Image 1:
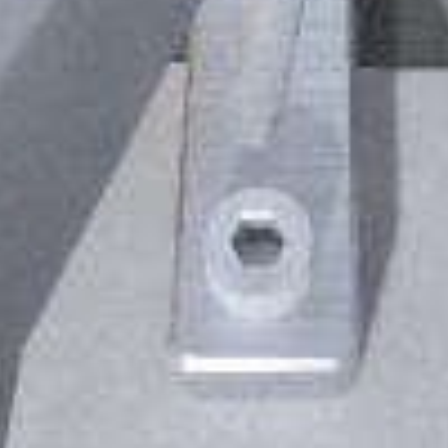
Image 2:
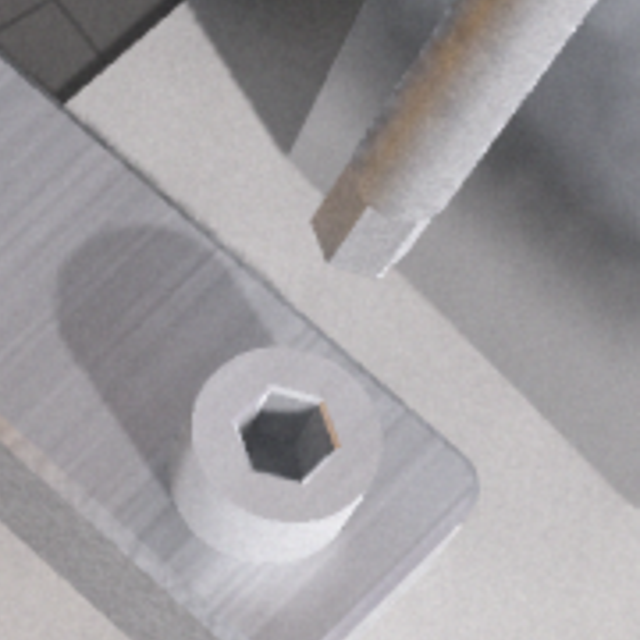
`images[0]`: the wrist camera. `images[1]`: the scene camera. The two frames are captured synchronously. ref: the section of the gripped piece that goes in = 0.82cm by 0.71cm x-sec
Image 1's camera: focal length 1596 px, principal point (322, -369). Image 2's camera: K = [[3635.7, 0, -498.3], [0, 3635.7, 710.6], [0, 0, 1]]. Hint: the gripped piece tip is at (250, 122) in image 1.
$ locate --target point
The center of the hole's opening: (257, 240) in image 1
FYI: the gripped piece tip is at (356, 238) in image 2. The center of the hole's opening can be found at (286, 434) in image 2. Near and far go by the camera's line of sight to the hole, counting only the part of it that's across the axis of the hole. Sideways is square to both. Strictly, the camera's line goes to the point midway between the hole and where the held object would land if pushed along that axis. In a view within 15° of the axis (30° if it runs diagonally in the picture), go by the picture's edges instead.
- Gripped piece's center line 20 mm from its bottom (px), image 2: (448, 107)
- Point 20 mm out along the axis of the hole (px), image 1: (253, 186)
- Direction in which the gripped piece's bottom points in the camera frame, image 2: [-0.13, 0.37, 0.92]

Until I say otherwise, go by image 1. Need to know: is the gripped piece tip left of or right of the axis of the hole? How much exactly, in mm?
0.3 mm right
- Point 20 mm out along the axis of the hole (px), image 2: (342, 338)

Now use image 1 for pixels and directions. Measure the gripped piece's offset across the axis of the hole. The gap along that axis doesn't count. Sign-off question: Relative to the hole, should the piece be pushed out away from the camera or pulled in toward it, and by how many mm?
In toward the camera, 3.1 mm

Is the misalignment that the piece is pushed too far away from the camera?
Yes
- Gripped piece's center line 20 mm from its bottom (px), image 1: (261, 60)
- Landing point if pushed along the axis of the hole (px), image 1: (258, 221)

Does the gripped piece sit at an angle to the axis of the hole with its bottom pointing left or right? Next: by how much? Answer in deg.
6° left
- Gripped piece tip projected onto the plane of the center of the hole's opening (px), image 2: (260, 411)
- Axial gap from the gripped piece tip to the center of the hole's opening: 34.3 mm

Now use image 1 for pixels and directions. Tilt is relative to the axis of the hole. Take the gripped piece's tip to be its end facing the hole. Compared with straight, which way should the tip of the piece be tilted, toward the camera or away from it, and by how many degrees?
Toward the camera, 3°

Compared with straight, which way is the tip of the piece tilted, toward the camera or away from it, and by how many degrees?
Away from the camera, 3°

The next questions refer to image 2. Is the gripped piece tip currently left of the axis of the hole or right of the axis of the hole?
Left

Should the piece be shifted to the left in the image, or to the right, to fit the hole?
It should be shifted to the right.

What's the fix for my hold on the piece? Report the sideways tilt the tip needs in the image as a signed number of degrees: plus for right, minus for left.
3°

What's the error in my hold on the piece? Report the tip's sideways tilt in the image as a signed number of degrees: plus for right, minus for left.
-3°
